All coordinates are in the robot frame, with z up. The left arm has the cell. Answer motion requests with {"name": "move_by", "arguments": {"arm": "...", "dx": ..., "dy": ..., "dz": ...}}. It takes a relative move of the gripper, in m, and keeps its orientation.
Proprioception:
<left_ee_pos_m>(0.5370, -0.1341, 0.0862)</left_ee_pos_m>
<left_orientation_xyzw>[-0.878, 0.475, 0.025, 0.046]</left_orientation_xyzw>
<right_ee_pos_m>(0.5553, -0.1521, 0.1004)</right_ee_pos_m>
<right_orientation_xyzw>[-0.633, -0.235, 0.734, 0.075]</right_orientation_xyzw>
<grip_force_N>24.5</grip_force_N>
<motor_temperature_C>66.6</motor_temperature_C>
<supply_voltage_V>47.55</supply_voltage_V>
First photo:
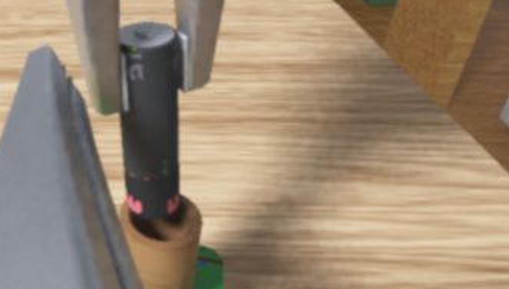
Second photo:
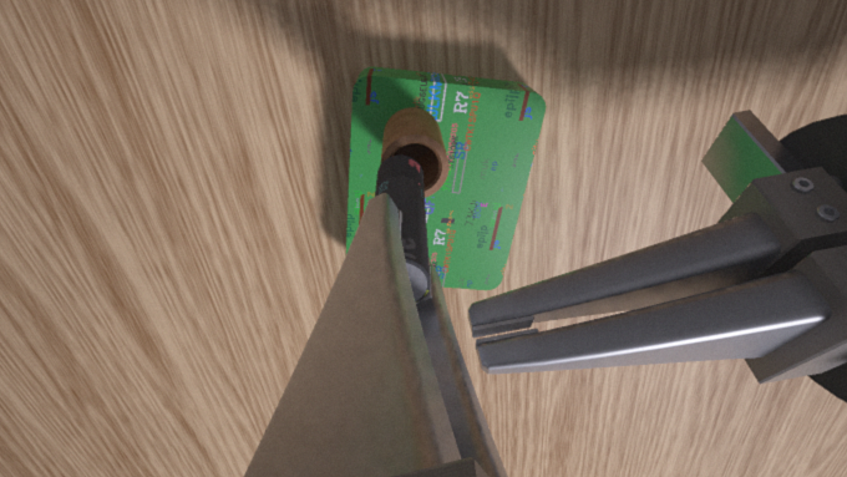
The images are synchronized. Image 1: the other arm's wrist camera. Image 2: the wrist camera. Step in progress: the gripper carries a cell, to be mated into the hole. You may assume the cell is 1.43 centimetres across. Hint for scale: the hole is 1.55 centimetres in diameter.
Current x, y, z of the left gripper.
(0.5370, -0.1341, 0.0862)
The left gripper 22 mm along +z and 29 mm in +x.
{"name": "move_by", "arguments": {"arm": "left", "dx": 0.0290, "dy": 0.0000, "dz": 0.0220}}
